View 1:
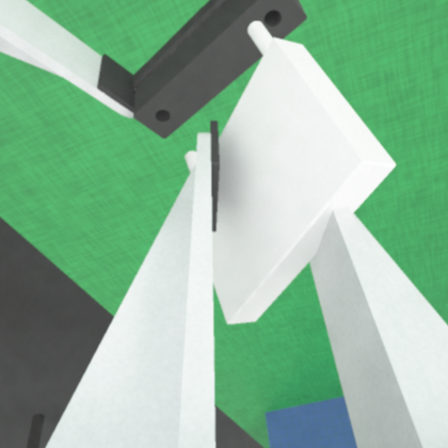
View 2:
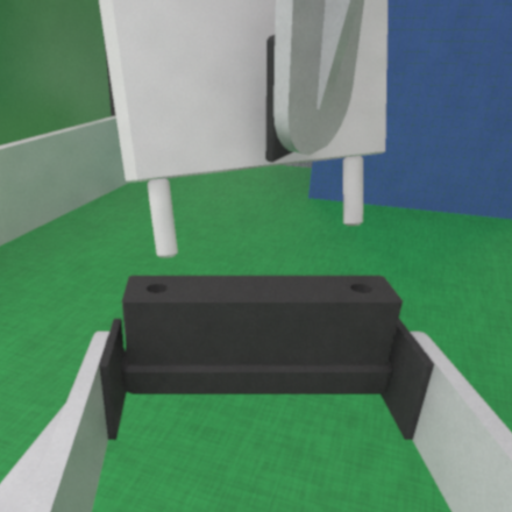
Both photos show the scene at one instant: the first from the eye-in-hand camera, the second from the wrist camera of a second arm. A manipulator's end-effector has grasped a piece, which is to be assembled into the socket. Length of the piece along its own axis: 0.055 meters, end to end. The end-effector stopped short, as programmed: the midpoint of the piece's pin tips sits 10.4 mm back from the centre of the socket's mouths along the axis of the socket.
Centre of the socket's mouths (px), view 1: [213, 70]
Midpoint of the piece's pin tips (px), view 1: [219, 97]
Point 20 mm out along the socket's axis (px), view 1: [219, 109]
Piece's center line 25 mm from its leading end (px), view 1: [249, 157]
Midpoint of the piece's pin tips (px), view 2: [266, 239]
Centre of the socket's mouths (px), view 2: [259, 288]
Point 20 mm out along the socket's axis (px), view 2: [265, 198]
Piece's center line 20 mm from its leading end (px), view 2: [260, 140]
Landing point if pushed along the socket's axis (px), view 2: [263, 283]
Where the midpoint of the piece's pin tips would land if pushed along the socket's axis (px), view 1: [216, 78]
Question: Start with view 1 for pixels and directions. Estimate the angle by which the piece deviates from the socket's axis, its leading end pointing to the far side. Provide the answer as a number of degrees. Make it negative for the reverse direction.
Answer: -6.5
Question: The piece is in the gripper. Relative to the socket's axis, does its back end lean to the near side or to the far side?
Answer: Far side
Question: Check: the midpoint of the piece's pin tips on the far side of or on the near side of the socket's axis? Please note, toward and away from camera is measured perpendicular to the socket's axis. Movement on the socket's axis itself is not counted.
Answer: Far side
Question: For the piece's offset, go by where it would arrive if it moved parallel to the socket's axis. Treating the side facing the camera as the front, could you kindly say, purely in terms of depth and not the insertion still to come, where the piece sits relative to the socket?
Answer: Behind it
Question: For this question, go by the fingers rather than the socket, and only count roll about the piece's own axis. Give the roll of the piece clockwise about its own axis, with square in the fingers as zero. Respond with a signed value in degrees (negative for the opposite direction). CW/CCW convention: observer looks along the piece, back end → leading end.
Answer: +21.9
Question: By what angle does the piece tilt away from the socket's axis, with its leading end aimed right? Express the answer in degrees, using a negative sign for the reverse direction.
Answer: -12.5
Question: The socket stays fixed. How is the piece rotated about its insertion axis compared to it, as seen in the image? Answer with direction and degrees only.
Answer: counterclockwise 23.0 degrees
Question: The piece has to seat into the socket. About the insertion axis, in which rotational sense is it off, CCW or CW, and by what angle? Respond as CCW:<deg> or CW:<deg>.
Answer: CCW:23.0
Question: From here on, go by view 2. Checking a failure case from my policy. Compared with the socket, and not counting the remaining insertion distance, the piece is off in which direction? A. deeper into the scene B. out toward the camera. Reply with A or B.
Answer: A
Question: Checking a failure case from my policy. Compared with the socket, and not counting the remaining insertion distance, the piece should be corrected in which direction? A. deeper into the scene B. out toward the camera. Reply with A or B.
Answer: B
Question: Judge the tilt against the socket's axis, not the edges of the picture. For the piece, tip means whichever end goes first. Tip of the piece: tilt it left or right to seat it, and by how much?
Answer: Left by 7.8°
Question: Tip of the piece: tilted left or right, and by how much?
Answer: Right by 7.8°
